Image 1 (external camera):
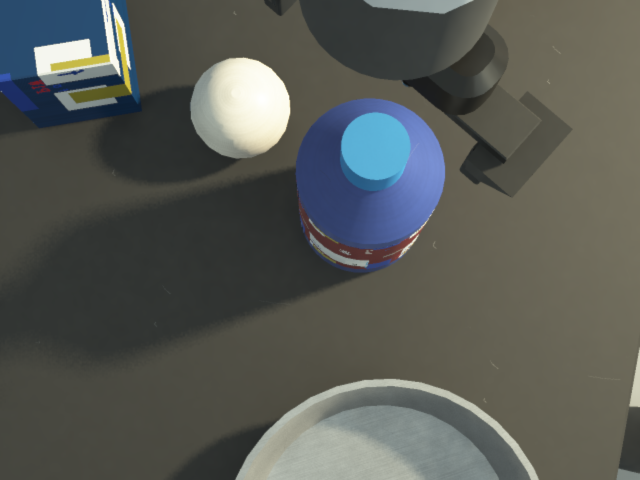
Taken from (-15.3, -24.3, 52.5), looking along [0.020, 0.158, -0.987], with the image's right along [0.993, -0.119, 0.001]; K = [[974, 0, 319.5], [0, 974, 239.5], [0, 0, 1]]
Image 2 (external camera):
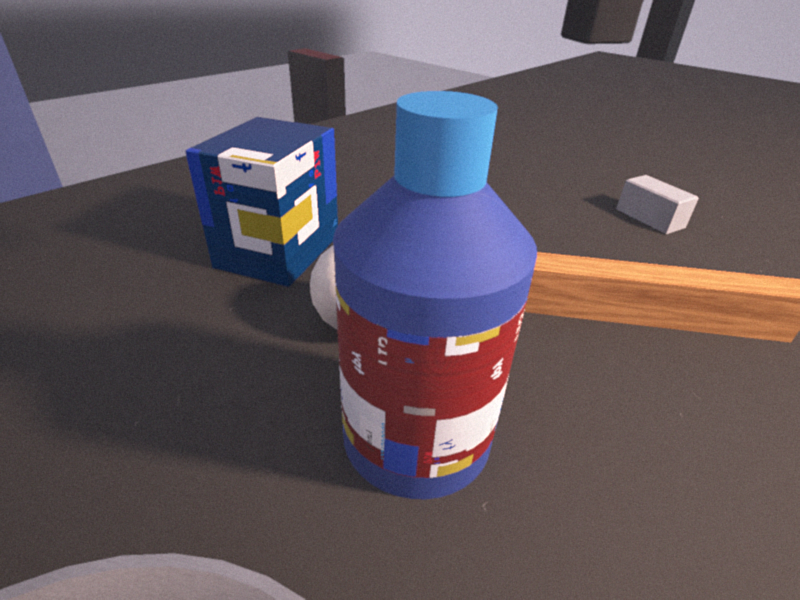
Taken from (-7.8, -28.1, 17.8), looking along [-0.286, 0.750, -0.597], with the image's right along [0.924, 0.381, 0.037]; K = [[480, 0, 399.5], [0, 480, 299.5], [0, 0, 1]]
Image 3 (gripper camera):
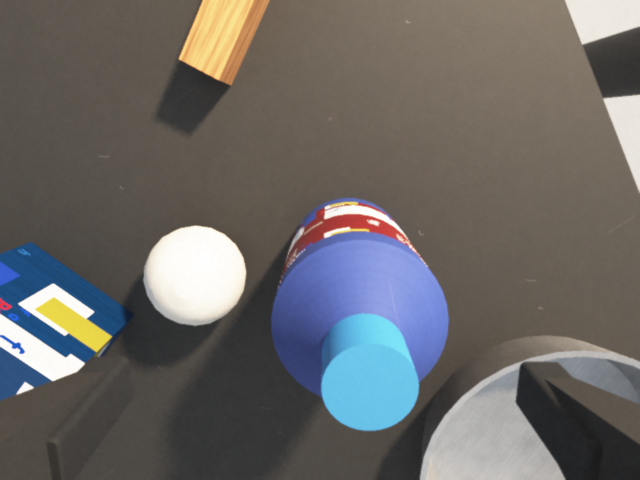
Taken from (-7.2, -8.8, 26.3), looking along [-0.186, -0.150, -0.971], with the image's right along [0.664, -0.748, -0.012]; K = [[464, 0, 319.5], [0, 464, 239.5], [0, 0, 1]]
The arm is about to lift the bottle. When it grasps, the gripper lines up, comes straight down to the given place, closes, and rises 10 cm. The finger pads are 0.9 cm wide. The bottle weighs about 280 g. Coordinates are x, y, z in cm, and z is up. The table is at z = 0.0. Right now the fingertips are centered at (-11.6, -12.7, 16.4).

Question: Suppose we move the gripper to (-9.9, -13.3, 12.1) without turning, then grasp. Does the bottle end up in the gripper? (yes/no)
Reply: no

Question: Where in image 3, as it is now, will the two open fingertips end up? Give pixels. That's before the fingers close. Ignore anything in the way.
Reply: (231, 285) and (514, 288)

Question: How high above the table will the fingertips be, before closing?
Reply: 12.1 cm

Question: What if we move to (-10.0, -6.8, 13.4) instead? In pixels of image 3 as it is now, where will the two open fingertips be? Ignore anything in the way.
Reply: (35, 153) and (367, 155)
